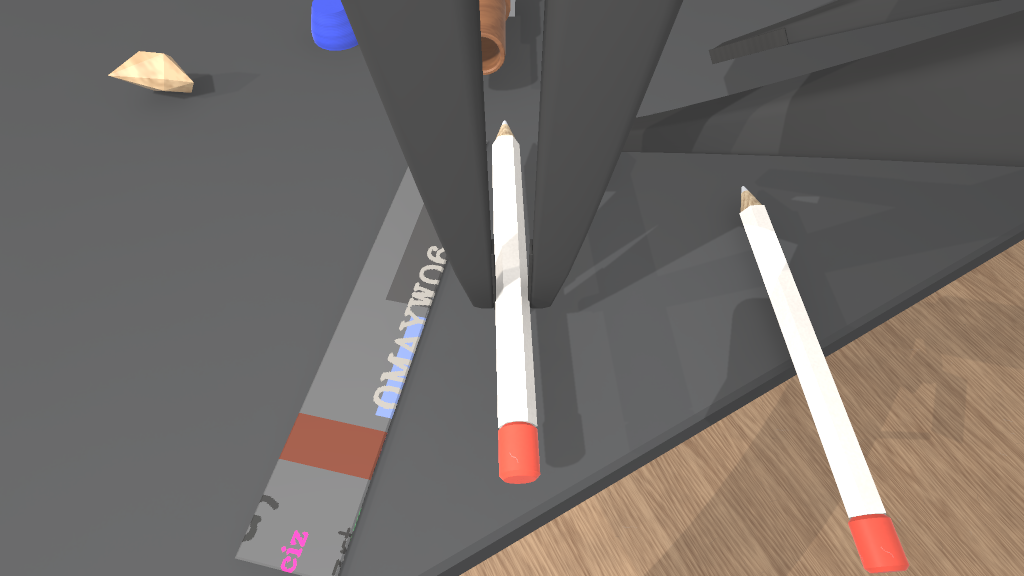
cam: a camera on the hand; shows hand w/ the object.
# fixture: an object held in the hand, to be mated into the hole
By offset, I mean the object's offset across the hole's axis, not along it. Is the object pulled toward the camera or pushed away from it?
pushed

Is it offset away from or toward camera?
Away

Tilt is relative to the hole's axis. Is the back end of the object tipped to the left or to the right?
right

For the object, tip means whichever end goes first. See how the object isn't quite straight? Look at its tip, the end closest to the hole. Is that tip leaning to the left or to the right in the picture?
Left

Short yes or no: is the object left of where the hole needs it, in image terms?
No
